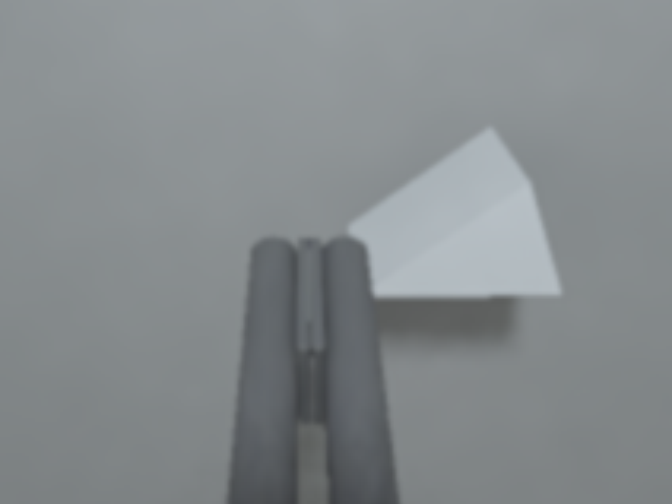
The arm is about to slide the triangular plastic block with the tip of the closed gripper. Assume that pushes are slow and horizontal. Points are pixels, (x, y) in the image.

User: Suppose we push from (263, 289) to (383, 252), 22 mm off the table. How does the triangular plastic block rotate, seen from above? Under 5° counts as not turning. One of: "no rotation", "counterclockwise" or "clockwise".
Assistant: no rotation
